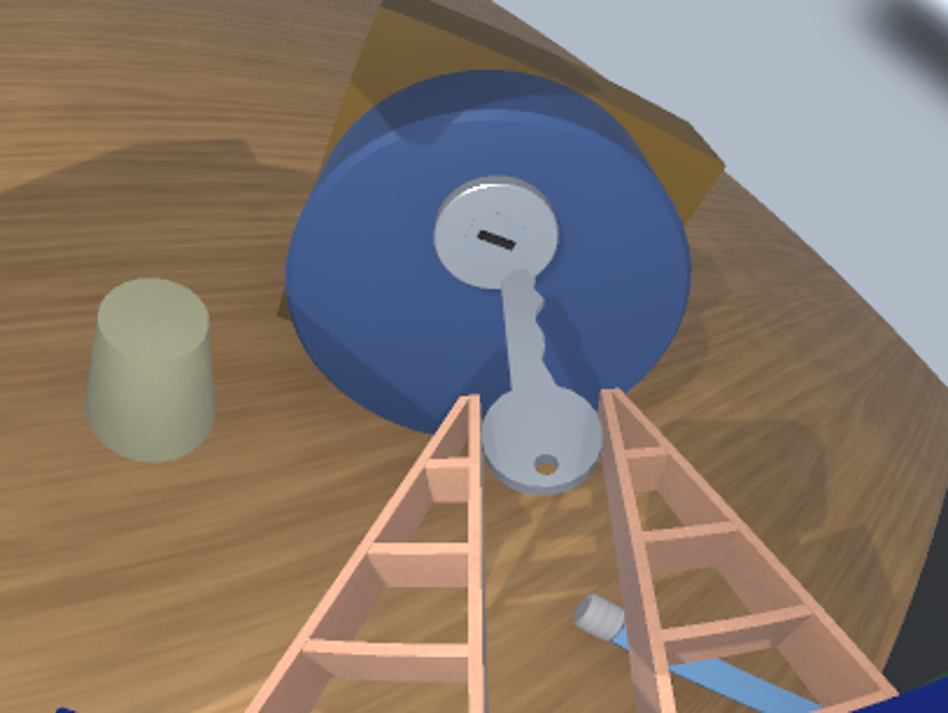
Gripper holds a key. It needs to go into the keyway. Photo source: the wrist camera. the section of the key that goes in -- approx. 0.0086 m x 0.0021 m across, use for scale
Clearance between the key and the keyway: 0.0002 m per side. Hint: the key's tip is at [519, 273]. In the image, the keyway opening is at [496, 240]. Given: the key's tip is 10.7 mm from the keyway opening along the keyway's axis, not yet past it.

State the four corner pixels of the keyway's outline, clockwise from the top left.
[480, 228], [516, 242], [511, 251], [476, 237]

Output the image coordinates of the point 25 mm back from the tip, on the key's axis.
[531, 362]

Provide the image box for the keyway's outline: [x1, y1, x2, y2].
[476, 228, 516, 251]

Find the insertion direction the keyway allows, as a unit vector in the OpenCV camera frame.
[-0.05, -0.62, 0.78]

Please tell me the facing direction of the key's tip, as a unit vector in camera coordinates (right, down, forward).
[-0.07, -0.72, 0.69]

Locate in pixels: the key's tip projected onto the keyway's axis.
[498, 266]

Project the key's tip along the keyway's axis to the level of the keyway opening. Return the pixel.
[516, 246]

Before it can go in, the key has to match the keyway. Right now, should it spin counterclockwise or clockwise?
clockwise

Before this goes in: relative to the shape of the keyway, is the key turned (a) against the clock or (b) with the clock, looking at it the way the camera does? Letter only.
a

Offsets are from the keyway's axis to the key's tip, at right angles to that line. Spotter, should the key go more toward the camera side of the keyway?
Yes

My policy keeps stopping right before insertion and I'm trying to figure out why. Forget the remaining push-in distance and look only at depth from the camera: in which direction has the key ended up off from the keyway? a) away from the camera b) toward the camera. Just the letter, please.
a

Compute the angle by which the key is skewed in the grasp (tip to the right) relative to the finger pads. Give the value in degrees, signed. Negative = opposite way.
-2

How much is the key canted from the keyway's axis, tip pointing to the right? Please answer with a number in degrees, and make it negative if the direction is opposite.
-1

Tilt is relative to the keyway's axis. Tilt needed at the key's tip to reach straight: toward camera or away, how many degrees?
Away, 7°

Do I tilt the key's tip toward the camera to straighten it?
No.
